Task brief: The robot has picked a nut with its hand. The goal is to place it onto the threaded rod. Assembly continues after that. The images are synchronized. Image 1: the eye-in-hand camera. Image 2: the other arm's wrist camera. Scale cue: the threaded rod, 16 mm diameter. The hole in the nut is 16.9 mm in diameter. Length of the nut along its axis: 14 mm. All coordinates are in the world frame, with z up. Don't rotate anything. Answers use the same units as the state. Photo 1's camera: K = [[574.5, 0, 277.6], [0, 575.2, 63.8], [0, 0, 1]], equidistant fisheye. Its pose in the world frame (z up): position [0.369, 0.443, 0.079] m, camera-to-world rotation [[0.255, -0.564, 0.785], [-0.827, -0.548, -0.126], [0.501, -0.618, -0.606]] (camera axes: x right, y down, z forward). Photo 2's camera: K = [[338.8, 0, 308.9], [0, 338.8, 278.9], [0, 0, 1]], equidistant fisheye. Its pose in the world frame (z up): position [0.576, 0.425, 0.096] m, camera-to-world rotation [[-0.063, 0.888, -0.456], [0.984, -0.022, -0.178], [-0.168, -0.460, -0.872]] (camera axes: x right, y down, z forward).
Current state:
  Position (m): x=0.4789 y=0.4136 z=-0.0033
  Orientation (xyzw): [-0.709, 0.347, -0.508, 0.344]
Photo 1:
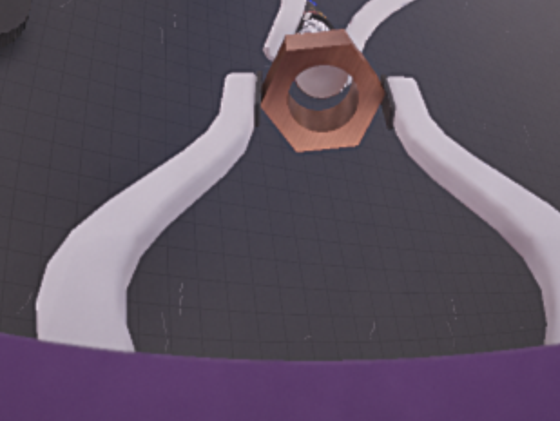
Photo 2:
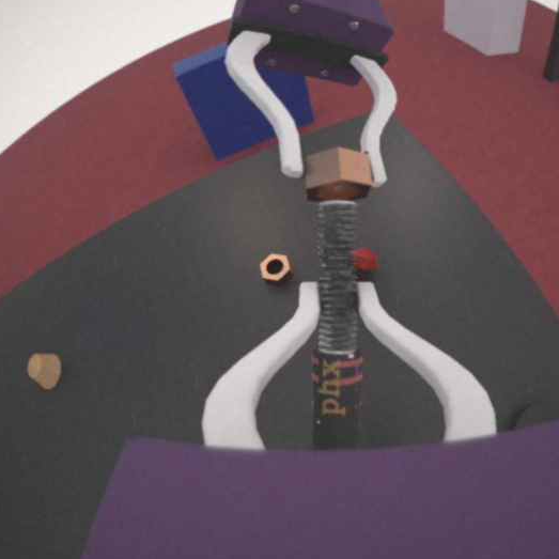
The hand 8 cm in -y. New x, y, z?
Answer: x=0.4789 y=0.3336 z=-0.0033
